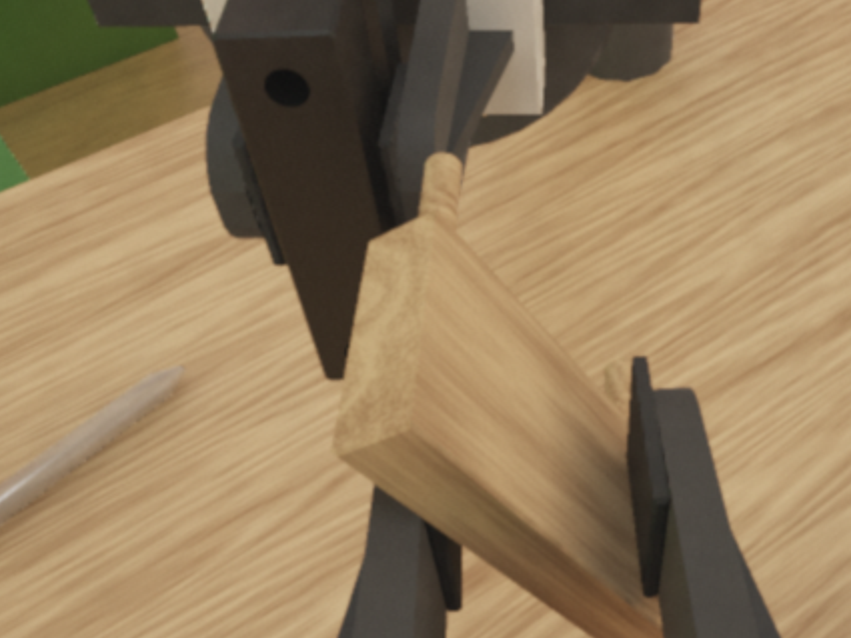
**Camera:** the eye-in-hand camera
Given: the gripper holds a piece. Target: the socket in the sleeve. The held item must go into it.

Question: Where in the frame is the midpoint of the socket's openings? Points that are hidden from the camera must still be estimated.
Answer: (329, 239)
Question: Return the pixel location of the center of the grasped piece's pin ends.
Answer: (541, 277)
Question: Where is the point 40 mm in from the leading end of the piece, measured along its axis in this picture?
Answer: (541, 561)
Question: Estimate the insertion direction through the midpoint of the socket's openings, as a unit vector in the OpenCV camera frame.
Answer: [-0.06, -0.74, 0.67]
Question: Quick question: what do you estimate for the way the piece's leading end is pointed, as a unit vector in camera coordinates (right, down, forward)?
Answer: [-0.03, -0.75, 0.66]
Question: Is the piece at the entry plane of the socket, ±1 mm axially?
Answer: Yes
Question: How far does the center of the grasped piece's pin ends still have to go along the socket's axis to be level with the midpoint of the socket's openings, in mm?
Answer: 0.4 mm
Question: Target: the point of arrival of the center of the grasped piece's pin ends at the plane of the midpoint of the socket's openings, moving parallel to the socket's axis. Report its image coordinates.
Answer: (541, 274)
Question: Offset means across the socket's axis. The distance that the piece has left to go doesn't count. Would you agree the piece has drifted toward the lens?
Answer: No
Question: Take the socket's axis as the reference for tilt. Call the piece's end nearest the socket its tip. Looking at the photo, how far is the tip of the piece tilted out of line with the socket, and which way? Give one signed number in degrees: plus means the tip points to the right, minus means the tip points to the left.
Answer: 2°
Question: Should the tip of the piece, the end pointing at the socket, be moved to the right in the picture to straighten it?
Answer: No
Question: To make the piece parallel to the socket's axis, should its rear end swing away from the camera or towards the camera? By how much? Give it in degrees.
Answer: Towards, 1 degree
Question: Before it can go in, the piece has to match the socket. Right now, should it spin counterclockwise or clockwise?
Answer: clockwise
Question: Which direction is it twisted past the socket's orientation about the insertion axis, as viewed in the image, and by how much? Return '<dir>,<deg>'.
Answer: counterclockwise,29
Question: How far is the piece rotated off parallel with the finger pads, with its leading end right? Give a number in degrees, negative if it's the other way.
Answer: 3
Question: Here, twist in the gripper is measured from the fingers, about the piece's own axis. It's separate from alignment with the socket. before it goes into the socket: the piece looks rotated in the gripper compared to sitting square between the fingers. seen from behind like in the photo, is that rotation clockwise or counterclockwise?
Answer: counterclockwise
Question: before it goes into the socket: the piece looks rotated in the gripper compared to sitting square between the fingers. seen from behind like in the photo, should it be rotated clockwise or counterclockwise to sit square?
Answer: clockwise
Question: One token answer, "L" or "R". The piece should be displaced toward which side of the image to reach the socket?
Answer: L
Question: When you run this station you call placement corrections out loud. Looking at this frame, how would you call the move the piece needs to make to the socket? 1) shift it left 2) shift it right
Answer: 1
